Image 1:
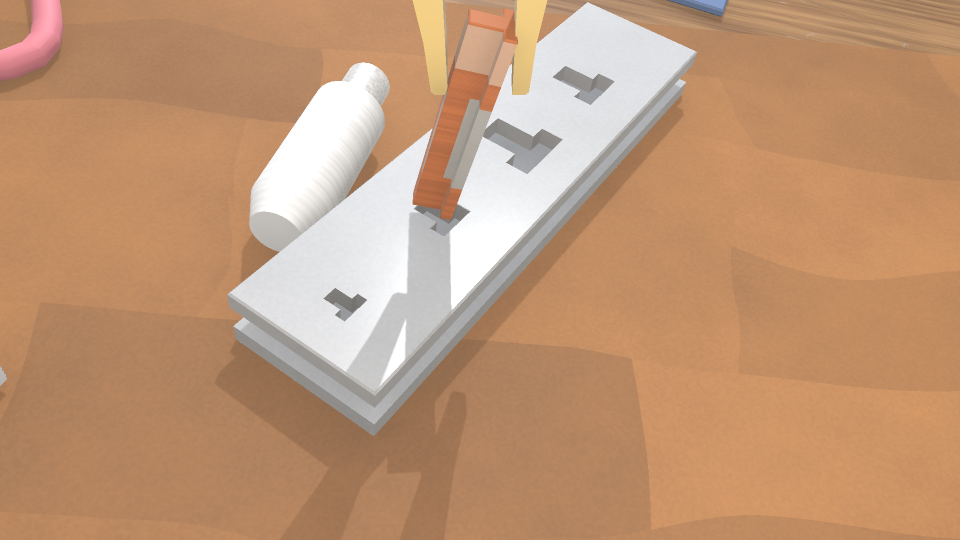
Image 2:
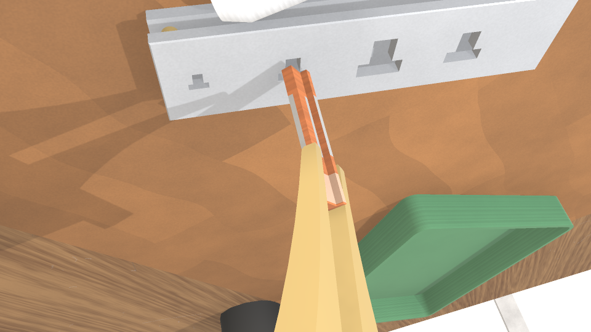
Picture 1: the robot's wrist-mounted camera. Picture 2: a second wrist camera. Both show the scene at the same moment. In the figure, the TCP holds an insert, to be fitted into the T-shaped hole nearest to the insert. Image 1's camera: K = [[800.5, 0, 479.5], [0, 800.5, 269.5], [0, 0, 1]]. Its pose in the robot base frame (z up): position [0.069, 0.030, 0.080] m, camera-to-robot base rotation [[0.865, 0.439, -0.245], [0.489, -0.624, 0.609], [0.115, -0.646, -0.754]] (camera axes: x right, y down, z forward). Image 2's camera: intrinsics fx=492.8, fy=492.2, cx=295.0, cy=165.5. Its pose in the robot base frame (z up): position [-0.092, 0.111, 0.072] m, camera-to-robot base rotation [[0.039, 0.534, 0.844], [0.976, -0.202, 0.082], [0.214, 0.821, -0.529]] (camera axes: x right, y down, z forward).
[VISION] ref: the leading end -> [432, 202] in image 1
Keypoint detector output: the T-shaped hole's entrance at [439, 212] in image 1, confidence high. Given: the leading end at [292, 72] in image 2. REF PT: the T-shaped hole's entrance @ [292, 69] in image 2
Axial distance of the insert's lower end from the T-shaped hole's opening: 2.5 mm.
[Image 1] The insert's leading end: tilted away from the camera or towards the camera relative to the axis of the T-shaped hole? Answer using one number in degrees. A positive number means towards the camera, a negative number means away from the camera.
-4
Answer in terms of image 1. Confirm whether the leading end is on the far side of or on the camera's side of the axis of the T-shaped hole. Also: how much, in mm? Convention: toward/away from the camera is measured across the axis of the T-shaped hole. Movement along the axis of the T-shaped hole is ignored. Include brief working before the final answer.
Image 1: leading end at [432, 202], T-shaped hole at [439, 212]
Image 2: leading end at [292, 72], T-shaped hole at [292, 69]
Let g be the gap along the axis, d the offset away from image 1's camera, and s the offset to the right in image 1
s ≈ -1.6 mm
In image 1 it looks 1.9 mm out along the axis: 0.7 g + 0.71 d + 0.01 s = 1.9
In image 2 it looks 0.8 mm out along the axis: 0.73 g - 0.22 d + 0.64 s = 0.8
Solving: g = 2.6 mm, d = 0.2 mm
Final answer: 0.2 mm to the far side
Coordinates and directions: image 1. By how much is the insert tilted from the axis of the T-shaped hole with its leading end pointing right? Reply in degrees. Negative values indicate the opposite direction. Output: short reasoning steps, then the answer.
Leading end at [432, 202]
30 mm back along its center line: [471, 86]
If it were straight, that would be at [444, 73]
The difference has a component of 27.8 px right
At about 6.08 px/mm, that's 27.8 / 6.08 = 4.6 mm
Its tail end leans asin(4.6 / 30) = 9° that way, so its leading end points left
Final answer: -9
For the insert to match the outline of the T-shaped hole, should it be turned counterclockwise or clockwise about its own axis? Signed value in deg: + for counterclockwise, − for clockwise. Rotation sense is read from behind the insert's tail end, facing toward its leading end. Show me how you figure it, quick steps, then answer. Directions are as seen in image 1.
Across its leading end, its midline runs from [412, 198] to [451, 205]
Matched to the T-shaped hole, that would run from [416, 190] to [447, 213]
So it's rolled about 35° counterclockwise
Final answer: -35
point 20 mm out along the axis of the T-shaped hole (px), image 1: [447, 133]
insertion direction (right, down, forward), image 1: [-0.11, 0.65, 0.75]
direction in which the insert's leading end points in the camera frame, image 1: [-0.26, 0.57, 0.78]
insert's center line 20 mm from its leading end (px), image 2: [307, 130]
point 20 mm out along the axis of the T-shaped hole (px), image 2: [307, 120]
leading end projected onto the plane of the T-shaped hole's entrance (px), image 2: [290, 66]
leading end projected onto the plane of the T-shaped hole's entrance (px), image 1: [431, 211]
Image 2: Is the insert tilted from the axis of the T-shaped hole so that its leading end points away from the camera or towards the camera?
towards
